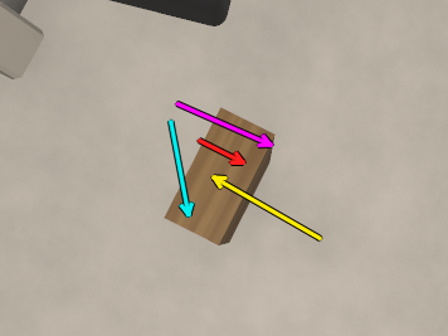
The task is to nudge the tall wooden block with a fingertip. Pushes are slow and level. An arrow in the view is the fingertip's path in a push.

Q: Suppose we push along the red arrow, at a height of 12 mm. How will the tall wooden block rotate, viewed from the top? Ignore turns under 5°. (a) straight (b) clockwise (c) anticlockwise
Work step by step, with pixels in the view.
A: The push goes from (199, 140) to (242, 162).
In the view, it goes mostly right.
The center of mass is at (225, 185). Projected to the push's height, it's at (229, 191).
The push's line passes above the center of mass.
Pushing right, above the center of mass, turns it clockwise.
Answer: b
